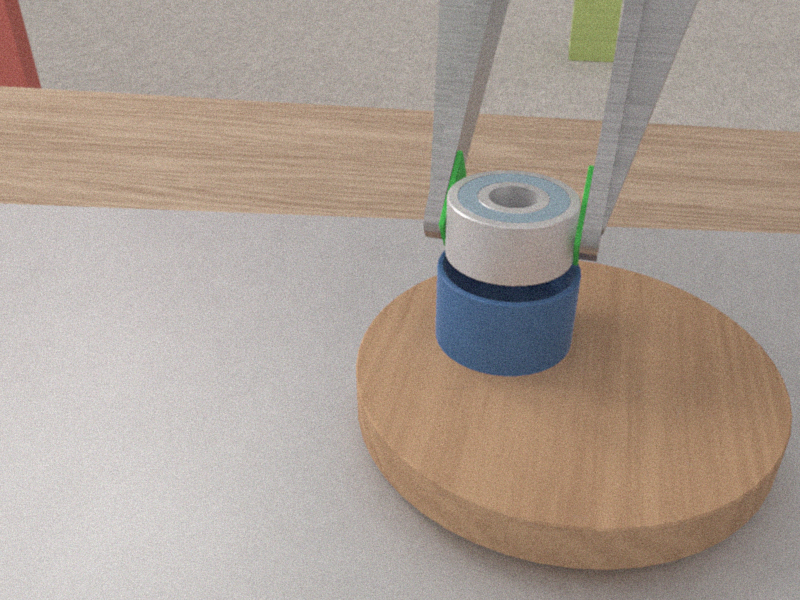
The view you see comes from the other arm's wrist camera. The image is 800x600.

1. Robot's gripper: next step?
It's lined up and straight, so guide it straight in.
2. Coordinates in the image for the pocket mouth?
(508, 265)
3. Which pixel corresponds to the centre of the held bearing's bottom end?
(508, 252)
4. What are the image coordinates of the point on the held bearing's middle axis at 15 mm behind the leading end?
(513, 202)
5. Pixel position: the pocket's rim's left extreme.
(445, 260)
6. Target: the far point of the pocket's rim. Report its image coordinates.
(511, 235)
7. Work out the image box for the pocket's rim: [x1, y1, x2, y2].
[445, 235, 573, 300]
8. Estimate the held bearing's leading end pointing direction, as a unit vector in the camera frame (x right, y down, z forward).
[0.01, 0.83, 0.56]
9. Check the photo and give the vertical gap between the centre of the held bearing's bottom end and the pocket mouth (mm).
4.3 mm
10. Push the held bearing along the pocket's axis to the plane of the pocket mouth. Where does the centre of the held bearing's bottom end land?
(507, 265)
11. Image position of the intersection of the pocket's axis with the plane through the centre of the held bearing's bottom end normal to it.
(509, 252)
